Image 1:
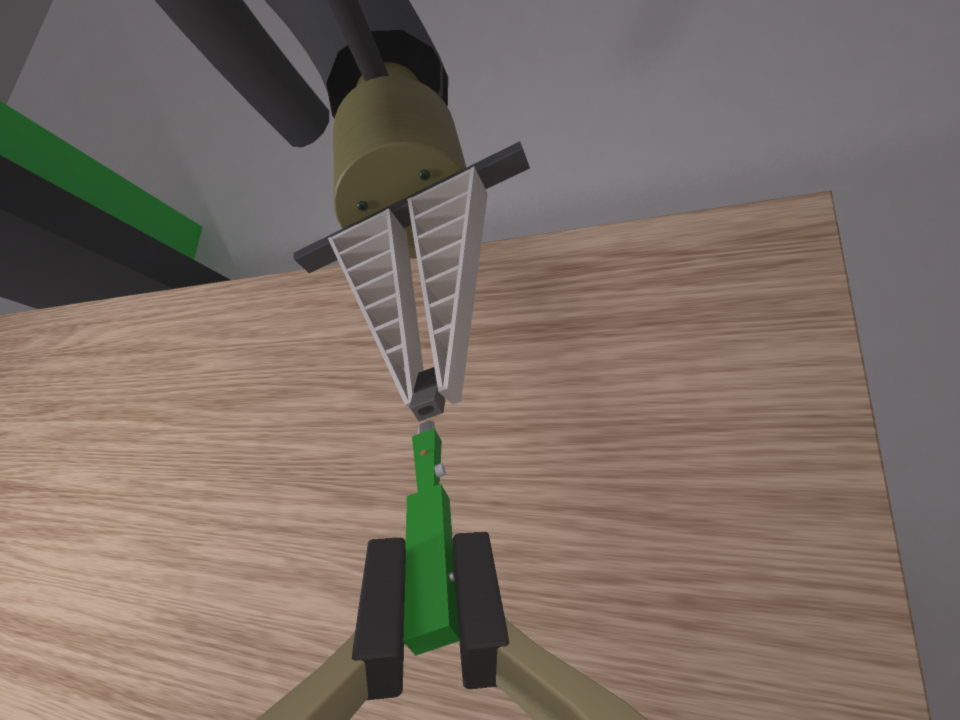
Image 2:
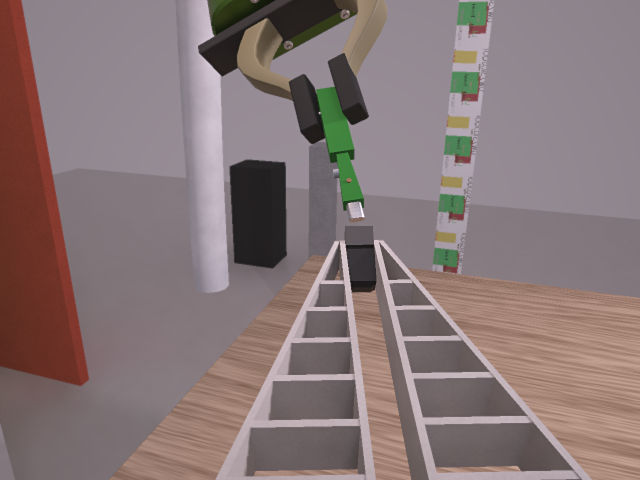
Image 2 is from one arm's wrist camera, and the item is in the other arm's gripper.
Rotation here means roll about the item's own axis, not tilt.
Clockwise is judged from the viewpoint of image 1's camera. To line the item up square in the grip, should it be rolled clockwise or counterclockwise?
clockwise

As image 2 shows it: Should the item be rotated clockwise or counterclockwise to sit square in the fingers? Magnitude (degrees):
23° counterclockwise

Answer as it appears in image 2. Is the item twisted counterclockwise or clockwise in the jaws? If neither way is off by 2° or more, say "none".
clockwise

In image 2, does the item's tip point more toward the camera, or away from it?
toward

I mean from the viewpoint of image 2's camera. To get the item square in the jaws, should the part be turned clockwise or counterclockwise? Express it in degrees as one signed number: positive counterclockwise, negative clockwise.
+23
